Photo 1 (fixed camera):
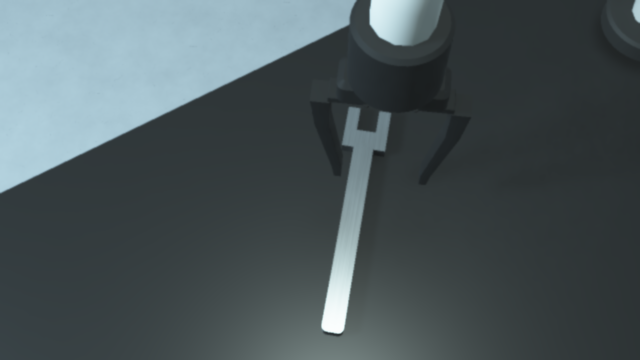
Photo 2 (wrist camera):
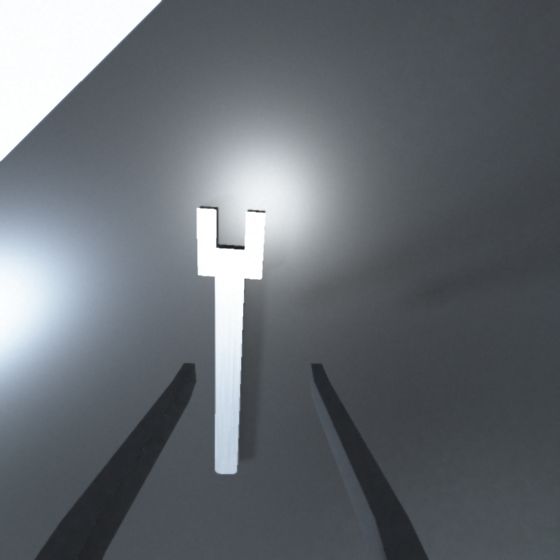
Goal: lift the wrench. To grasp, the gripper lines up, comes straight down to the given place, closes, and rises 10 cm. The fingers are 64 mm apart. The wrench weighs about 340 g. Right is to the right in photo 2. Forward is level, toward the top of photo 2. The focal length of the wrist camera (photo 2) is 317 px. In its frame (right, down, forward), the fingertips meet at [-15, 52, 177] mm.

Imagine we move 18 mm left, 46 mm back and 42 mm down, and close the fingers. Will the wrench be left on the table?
No

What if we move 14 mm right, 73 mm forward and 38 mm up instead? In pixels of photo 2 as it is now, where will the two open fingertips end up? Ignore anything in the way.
[192, 270] and [367, 271]

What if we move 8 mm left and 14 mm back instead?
[183, 392] and [294, 392]

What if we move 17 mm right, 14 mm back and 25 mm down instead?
[233, 366] and [331, 367]

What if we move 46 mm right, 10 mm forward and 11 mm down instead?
[277, 345] and [387, 345]

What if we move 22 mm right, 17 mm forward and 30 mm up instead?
[225, 382] and [366, 382]

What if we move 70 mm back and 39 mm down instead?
[216, 417] and [301, 417]

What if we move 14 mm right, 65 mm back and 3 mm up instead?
[226, 462] and [329, 462]

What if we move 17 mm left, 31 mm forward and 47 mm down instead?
[180, 288] and [278, 289]
